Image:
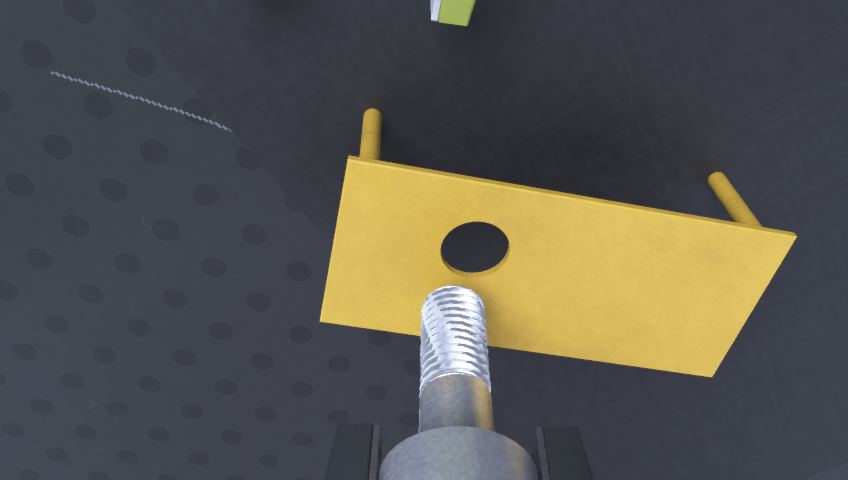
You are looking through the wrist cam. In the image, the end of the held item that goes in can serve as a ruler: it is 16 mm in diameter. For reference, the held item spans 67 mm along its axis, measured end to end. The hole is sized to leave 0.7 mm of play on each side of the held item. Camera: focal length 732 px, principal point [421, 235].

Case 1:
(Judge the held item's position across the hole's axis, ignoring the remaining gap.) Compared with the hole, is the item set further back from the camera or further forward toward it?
Further back
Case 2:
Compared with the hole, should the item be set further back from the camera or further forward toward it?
Further forward
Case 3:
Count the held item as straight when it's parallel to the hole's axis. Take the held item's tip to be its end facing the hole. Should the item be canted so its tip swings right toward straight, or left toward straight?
Left
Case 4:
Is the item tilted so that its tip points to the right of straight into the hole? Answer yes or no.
yes
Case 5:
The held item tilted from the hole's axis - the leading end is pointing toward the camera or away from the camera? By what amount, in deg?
Away, 1°
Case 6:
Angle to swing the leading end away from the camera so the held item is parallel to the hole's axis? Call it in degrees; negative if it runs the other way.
-1
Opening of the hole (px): [475, 250]
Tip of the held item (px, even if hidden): [452, 308]
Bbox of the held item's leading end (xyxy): [424, 285, 481, 330]
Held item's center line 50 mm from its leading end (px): [457, 472]
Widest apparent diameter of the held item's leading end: 58 px
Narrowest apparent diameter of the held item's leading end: 45 px
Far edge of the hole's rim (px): [477, 277]
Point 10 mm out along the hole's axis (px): [478, 274]
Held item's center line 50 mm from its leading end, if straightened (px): [467, 475]
